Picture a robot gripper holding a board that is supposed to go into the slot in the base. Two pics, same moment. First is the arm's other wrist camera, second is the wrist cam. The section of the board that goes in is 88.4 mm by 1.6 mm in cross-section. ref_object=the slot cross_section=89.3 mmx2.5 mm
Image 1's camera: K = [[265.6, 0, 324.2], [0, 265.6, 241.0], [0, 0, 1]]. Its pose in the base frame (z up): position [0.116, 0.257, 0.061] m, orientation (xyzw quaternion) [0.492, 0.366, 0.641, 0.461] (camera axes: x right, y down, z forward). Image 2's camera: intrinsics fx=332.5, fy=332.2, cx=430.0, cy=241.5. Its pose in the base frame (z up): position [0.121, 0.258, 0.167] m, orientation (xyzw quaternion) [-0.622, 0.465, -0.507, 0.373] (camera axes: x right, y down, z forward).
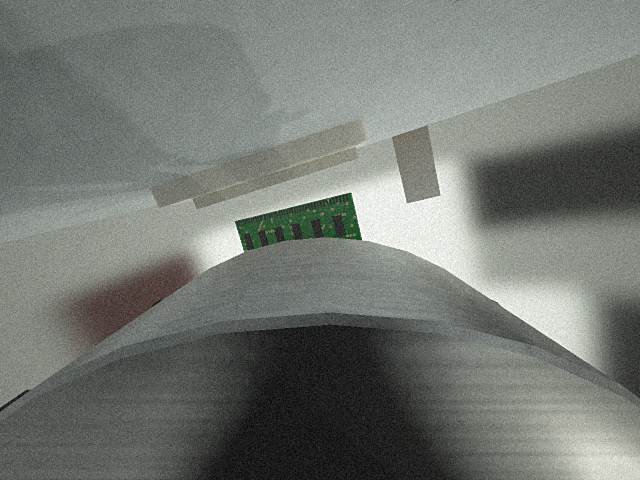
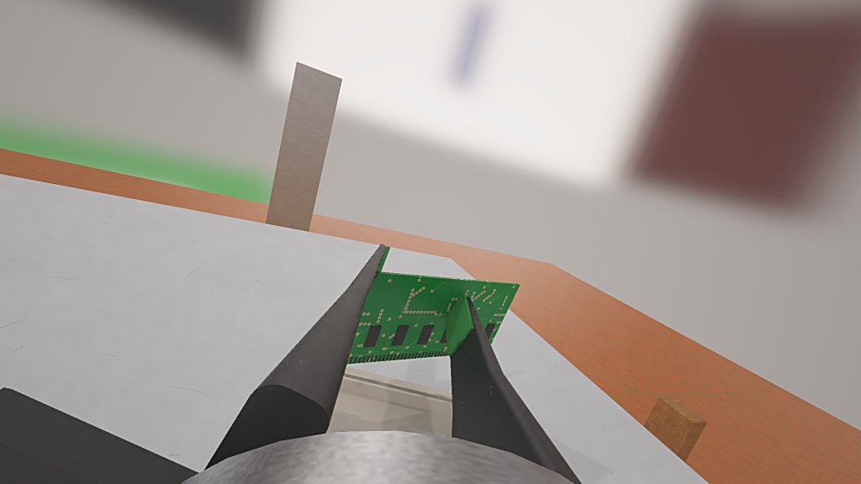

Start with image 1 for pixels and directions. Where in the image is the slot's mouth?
(276, 184)
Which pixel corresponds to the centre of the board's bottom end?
(284, 208)
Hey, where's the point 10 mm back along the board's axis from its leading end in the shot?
(288, 225)
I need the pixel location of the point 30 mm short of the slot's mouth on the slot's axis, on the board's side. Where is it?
(294, 234)
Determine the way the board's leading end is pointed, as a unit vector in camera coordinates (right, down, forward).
[-0.24, -0.96, -0.16]
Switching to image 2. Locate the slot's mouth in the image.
(411, 391)
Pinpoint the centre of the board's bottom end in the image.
(423, 357)
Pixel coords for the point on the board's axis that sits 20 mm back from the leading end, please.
(436, 325)
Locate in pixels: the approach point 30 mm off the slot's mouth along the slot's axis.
(428, 338)
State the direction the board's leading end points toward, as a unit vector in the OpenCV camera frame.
[-0.34, 0.89, 0.29]
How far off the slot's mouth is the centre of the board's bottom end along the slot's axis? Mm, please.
14.7 mm
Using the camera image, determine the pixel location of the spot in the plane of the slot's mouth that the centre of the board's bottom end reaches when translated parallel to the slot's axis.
(415, 381)
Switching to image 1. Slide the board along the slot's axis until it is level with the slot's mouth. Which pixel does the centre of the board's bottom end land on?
(276, 184)
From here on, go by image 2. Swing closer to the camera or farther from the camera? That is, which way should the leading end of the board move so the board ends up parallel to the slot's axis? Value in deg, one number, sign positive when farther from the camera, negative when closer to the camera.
-5
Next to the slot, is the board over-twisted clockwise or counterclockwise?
counterclockwise
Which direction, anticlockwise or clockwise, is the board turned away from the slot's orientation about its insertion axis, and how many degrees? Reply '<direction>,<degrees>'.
anticlockwise,30
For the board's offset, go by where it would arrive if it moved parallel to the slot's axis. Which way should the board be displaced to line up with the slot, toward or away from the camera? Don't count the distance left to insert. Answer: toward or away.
toward
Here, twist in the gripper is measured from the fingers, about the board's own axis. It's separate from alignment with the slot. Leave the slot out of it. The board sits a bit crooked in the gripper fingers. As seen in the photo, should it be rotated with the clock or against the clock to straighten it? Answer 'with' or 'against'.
with
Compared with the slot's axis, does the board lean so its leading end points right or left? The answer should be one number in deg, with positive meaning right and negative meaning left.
-4
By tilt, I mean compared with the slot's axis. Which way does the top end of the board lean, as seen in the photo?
Right
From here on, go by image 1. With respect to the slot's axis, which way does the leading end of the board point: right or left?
Right
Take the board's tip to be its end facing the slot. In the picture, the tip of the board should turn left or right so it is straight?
left
